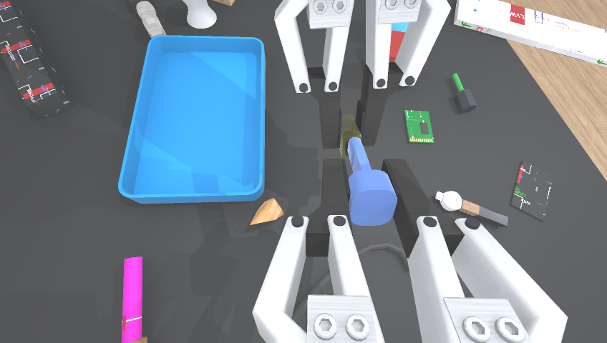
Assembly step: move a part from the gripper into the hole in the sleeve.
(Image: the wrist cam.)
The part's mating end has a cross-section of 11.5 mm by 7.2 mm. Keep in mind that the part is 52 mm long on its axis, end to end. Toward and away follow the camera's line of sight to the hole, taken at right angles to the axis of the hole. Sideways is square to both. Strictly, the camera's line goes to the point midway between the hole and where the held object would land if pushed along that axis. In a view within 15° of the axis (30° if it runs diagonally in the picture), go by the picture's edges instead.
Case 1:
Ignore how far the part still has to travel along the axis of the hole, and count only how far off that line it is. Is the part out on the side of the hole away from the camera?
No
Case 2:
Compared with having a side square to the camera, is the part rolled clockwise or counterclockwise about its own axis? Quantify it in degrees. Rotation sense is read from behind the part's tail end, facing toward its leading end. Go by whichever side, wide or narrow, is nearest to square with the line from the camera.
clockwise, 20 deg
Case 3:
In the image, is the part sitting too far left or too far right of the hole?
Right
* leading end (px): (353, 145)
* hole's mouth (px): (351, 148)
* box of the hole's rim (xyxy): [345, 139, 358, 156]
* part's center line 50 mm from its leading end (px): (371, 205)
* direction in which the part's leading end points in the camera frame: [0.00, -0.62, 0.78]
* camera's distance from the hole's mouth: 15.8 cm
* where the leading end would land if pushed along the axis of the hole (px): (352, 142)
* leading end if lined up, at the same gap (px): (352, 150)
